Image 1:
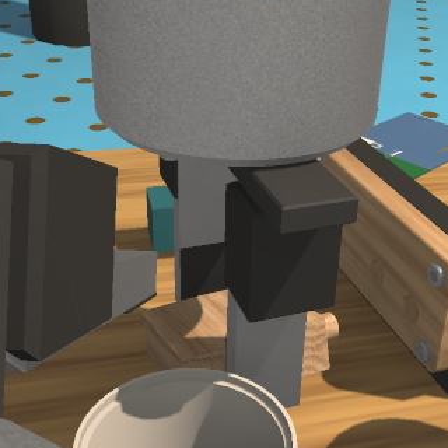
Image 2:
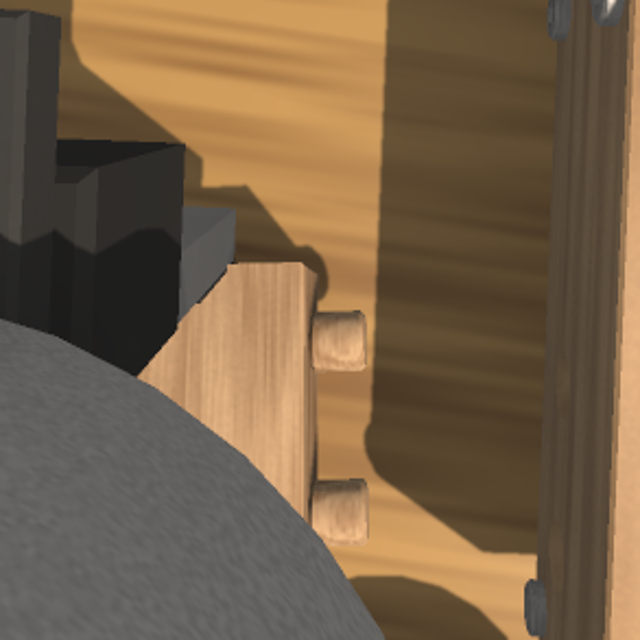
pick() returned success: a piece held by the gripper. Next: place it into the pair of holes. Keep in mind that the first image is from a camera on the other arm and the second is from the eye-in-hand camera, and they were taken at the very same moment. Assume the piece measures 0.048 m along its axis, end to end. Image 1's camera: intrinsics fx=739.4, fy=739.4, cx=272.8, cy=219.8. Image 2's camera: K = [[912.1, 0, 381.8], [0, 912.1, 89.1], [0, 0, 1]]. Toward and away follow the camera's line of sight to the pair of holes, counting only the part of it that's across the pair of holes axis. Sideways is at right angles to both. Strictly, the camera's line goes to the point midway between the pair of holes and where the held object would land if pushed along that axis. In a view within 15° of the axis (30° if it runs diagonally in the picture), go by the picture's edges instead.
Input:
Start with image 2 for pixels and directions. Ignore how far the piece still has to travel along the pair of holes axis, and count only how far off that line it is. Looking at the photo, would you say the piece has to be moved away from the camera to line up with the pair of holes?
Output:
No
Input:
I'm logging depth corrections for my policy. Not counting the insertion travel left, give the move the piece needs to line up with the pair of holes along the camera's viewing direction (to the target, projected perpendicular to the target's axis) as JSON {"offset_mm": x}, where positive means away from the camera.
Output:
{"offset_mm": -4.1}
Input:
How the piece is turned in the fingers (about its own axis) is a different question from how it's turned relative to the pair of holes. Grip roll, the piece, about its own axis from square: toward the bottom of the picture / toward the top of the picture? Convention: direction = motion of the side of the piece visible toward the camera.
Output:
Up
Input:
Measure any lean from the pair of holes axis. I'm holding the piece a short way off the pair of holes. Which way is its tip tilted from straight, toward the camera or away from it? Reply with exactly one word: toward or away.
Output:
toward
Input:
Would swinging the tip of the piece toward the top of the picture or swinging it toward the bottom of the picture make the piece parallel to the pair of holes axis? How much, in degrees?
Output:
3° down
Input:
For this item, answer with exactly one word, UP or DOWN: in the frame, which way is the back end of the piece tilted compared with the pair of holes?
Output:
DOWN
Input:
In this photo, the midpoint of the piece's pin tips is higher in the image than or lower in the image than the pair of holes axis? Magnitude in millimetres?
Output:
4.7 mm higher
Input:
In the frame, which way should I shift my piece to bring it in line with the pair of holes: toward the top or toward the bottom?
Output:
bottom
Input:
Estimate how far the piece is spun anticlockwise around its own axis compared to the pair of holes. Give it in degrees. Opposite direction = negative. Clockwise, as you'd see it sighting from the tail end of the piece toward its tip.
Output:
16
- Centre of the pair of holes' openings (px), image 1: (392, 290)
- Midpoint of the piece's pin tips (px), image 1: (316, 313)
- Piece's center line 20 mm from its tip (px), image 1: (256, 331)
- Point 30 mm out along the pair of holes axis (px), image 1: (302, 308)
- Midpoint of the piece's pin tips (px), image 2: (366, 424)
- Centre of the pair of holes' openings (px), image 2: (559, 472)
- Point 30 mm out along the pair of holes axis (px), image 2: (315, 462)
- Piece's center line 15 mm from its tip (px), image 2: (250, 426)
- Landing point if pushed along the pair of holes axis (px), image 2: (552, 431)
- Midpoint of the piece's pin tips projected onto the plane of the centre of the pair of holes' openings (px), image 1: (385, 299)
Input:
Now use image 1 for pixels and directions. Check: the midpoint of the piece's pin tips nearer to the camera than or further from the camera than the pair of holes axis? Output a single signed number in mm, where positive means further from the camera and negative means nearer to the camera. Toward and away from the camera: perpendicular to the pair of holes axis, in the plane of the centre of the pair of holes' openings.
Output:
5.7
